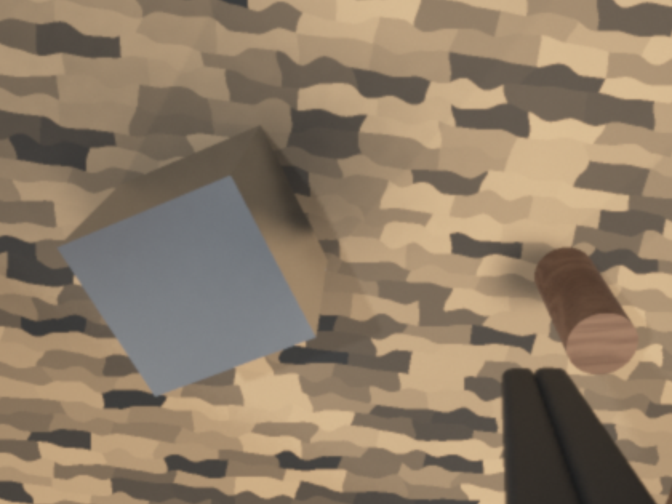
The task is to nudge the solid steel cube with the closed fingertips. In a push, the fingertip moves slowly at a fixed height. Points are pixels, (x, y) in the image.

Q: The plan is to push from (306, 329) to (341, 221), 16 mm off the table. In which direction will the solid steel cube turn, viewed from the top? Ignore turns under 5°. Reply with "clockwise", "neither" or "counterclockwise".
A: counterclockwise
